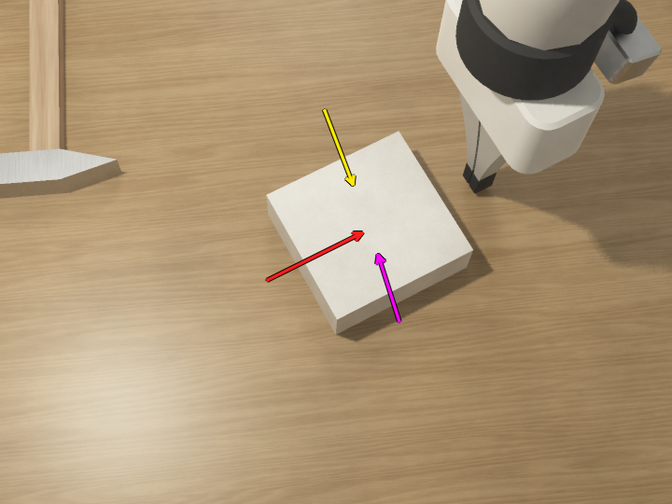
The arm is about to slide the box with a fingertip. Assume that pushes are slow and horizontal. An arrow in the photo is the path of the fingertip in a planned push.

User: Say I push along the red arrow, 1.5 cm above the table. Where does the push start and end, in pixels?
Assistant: From [267, 280] to [361, 233]

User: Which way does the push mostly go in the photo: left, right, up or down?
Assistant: right

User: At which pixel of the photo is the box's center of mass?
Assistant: [367, 231]

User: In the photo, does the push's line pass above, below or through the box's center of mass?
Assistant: Through it

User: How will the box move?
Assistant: It slides along with almost no turn.
